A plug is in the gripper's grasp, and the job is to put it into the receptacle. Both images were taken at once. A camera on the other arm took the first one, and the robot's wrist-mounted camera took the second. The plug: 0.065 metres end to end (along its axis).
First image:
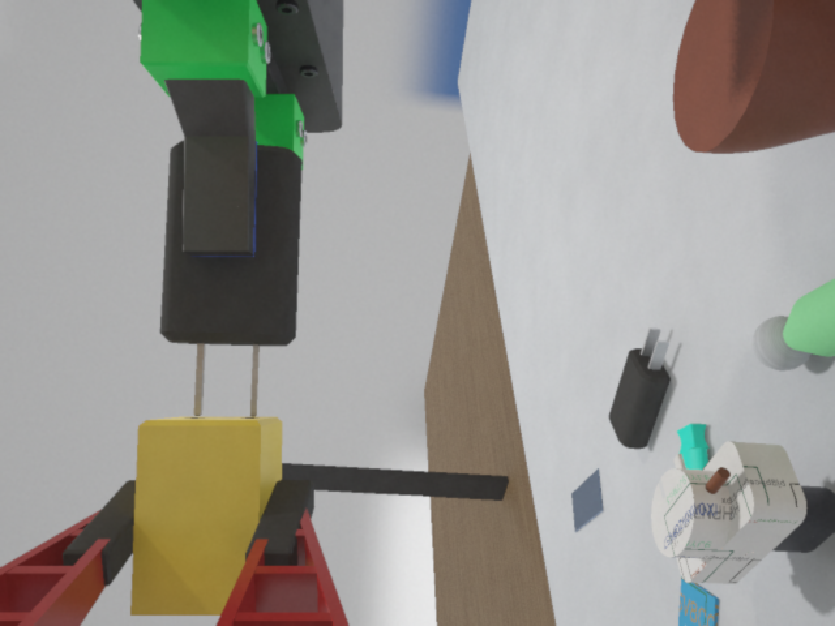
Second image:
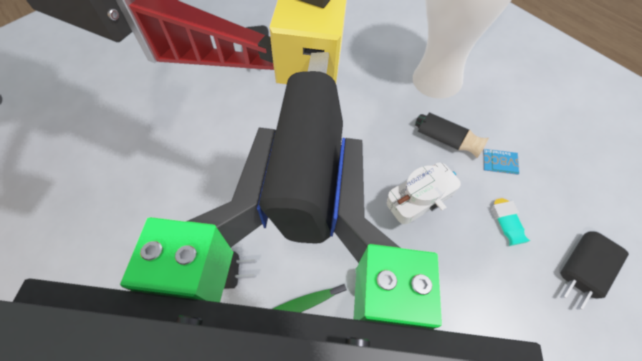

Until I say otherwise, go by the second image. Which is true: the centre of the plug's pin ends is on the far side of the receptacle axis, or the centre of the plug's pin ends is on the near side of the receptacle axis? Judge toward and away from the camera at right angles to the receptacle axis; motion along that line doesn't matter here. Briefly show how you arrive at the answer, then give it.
The second image: tip at (323, 67), receptacle at (313, 66)
The first image: tip at (225, 416), receptacle at (222, 417)
Let g be the gap along the axis, d the offset away from the second image's camera, and s the offset to the right in the second image
s ≈ 3.8 mm
In the second image it looks -0.4 mm out along the axis: 0.67 g + 0.75 d - 0.02 s = -0.4
In the first image it looks 0.4 mm out along the axis: 1.0 g - 0.01 d + 0.03 s = 0.4
Solving: g = 0.3 mm, d = -0.7 mm
Answer: Near side

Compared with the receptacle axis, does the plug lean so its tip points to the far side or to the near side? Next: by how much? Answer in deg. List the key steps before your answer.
If it were straight, the plug would be seen about 42° from end-on
It's seen about 43° from end-on
Its tail end leans 43 - 42 = 1° to the far side, so its tip points to the near side
Answer: 1° to the near side

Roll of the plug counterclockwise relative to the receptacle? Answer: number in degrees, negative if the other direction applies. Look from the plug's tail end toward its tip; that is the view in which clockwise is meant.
12

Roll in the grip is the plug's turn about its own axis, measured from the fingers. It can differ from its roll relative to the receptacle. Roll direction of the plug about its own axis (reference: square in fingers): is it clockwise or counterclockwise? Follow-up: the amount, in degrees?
12° counterclockwise
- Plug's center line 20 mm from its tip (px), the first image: (229, 332)
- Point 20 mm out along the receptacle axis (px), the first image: (225, 331)
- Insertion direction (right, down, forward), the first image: [0.00, 0.99, -0.11]
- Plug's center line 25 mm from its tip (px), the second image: (314, 118)
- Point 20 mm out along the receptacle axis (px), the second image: (305, 105)
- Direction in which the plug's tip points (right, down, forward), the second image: [0.11, -0.87, 0.47]
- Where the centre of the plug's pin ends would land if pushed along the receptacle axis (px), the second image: (323, 66)
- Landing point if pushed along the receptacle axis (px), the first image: (225, 417)

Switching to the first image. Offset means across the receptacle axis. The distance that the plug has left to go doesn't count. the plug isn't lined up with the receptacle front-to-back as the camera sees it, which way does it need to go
forward, toward the camera
